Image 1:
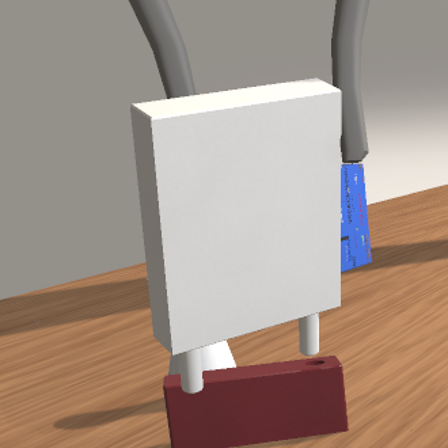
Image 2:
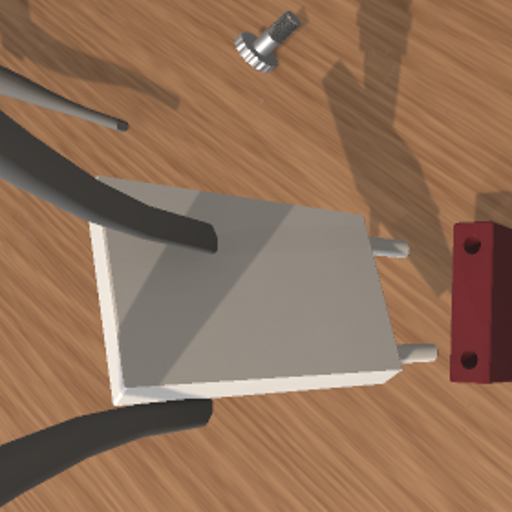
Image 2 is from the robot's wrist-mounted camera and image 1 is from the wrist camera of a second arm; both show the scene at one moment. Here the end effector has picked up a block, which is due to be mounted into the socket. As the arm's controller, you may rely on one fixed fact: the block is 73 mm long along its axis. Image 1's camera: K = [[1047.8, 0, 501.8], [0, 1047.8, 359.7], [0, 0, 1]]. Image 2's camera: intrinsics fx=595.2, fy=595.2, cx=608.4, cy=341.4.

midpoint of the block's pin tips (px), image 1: (253, 370)
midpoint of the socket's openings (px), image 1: (253, 370)
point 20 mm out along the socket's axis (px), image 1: (244, 298)
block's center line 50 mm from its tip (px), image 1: (244, 191)
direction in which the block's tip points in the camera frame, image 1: [-0.08, 0.85, 0.52]
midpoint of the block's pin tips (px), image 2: (419, 299)
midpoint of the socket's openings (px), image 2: (470, 302)
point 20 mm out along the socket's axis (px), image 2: (428, 295)
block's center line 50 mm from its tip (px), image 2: (230, 293)
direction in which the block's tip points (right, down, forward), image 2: [0.63, -0.02, 0.77]
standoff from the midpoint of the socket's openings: 3.6 mm
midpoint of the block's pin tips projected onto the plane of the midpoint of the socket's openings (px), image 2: (427, 300)
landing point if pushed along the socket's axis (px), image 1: (254, 383)
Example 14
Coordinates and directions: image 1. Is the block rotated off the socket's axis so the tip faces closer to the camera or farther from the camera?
farther
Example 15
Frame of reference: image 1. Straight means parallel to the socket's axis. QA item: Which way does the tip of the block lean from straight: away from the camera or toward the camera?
The tip leans 19° away from the camera.
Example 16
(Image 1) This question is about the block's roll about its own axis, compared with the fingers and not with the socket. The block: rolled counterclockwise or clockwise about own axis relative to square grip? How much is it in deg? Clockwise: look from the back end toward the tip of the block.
counterclockwise, 24°
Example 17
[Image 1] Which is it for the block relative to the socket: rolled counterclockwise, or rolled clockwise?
counterclockwise
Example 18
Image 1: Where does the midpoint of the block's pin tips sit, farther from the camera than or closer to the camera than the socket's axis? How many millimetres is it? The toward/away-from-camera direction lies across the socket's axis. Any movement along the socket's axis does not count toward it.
closer, 15.4 mm
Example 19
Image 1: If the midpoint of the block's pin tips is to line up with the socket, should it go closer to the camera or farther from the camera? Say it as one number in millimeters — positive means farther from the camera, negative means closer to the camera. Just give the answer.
+15.4
